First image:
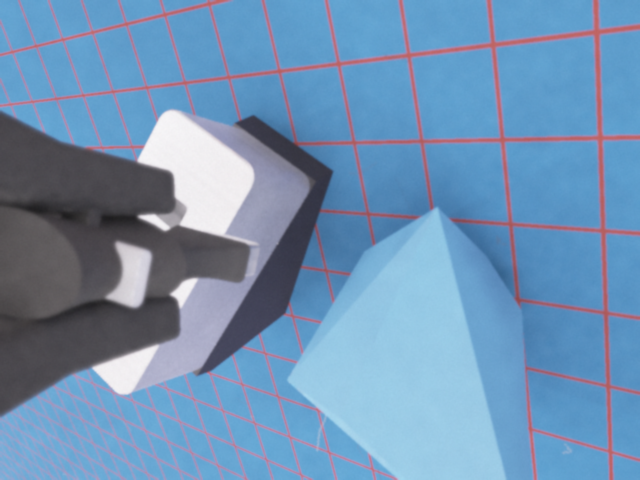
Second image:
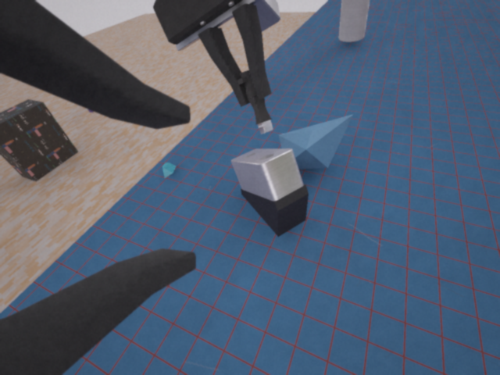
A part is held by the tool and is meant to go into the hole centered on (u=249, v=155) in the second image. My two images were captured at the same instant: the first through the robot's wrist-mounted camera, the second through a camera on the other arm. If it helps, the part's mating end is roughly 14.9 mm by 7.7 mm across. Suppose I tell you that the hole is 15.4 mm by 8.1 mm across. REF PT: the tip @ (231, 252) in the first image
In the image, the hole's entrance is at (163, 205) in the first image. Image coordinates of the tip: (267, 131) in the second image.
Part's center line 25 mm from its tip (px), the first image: (172, 255)
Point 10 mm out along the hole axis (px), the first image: (139, 203)
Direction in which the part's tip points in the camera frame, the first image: [0.34, -0.02, 0.94]
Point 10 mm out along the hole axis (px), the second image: (246, 146)
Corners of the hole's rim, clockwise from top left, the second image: (241, 158), (254, 153), (257, 153), (244, 158)
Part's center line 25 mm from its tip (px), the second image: (260, 109)
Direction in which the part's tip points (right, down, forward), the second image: [0.32, 0.92, 0.23]
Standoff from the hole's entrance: 0.0148 m
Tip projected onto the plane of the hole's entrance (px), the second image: (271, 144)
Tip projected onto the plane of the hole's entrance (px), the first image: (261, 250)
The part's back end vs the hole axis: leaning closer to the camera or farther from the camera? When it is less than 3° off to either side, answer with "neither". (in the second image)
Farther
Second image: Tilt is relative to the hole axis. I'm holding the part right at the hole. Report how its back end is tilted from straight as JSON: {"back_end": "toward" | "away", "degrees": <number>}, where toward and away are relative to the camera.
{"back_end": "away", "degrees": 4}
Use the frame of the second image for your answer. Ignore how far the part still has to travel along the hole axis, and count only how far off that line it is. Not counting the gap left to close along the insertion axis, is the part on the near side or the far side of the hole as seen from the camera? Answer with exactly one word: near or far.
far
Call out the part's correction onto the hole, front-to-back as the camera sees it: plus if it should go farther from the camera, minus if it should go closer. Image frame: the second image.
-20.4 mm
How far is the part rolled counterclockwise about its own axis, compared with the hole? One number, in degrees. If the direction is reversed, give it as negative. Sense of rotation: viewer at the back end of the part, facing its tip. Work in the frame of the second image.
+21
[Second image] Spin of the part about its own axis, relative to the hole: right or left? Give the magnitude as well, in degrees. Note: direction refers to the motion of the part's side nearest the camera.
21° right
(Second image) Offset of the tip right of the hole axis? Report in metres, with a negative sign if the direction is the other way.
+0.0265
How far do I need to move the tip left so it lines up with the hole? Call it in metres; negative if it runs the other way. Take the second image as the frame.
+0.0265
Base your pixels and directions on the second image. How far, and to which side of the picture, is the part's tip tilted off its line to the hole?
2° to the left
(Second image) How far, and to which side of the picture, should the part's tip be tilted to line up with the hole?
2° to the right
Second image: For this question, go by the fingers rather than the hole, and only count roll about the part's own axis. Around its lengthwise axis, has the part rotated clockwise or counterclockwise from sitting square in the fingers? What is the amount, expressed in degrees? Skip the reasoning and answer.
16° clockwise
